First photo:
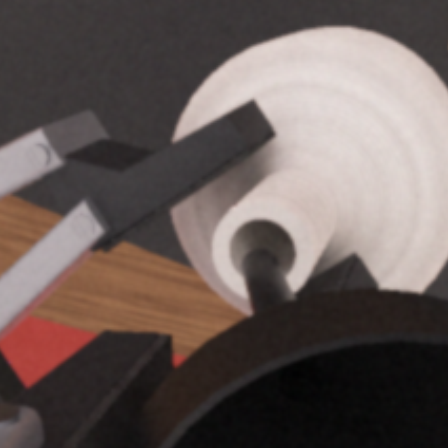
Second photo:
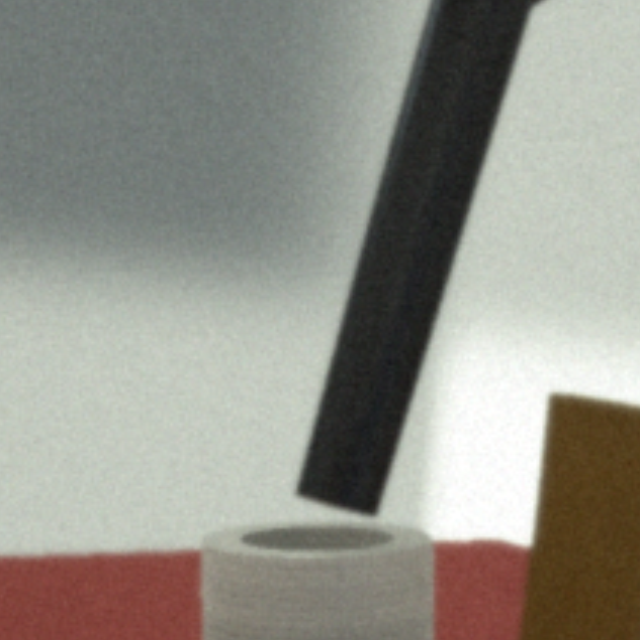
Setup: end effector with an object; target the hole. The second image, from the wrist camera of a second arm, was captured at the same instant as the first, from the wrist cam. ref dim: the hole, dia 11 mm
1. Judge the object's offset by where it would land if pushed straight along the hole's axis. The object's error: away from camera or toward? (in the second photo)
Toward the camera.
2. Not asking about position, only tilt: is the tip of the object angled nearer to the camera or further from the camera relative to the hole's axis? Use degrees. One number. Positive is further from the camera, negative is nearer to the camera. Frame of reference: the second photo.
-10.9
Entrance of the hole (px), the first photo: (262, 252)
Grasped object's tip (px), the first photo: (259, 266)
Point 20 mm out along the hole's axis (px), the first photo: (234, 287)
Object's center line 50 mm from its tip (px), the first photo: (317, 419)
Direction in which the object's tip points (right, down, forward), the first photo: [-0.30, -0.22, 0.93]
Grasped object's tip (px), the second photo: (335, 506)
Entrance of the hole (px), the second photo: (317, 538)
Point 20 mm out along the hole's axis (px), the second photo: (315, 255)
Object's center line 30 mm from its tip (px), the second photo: (449, 112)
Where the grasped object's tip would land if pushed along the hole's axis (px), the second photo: (336, 540)
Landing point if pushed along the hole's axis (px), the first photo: (262, 262)
